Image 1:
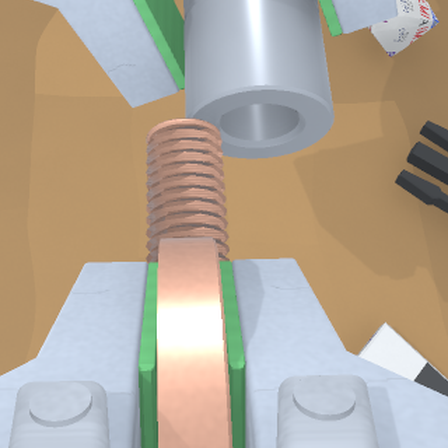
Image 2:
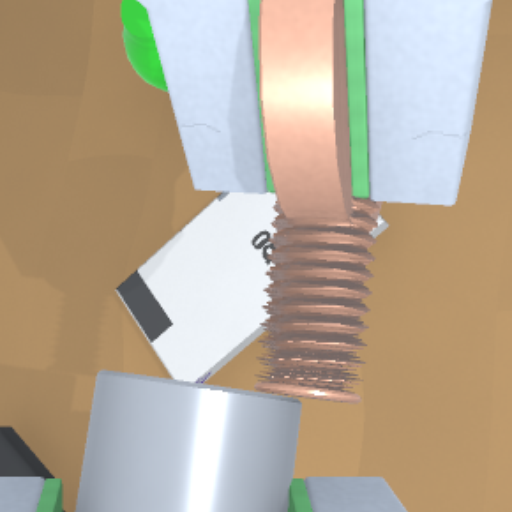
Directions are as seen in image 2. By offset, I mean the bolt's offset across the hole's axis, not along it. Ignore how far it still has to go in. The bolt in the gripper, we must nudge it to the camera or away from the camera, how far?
Away from the camera, 1 mm.
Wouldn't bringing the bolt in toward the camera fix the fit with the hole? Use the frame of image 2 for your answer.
No
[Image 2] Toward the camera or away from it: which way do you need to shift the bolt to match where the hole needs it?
Away
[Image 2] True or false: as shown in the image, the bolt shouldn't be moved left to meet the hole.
False
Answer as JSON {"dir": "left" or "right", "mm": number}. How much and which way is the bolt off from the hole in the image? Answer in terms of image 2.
{"dir": "right", "mm": 10}
